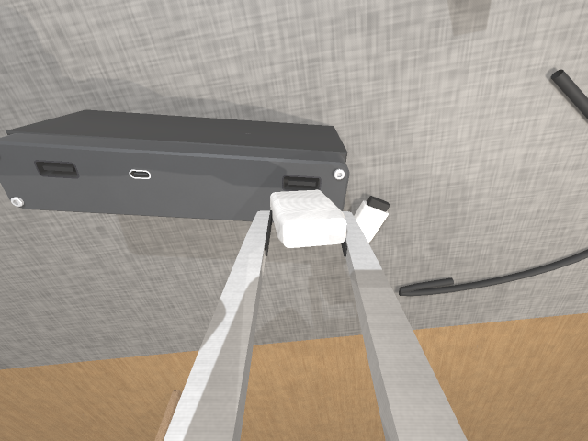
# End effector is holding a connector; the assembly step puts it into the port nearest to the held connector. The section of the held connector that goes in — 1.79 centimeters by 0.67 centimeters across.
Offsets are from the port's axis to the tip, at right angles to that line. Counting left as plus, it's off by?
3.8 mm
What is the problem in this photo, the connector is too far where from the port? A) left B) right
A
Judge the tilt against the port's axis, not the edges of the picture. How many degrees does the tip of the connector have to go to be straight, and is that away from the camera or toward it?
10°, toward the camera
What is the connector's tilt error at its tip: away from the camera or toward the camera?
The tip is off by 10° away from the camera.
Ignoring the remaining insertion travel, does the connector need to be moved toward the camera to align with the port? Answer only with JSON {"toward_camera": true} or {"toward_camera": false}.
{"toward_camera": true}
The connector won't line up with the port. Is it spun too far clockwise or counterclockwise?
It's spun 3° too far counterclockwise.
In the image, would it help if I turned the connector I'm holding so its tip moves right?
Yes
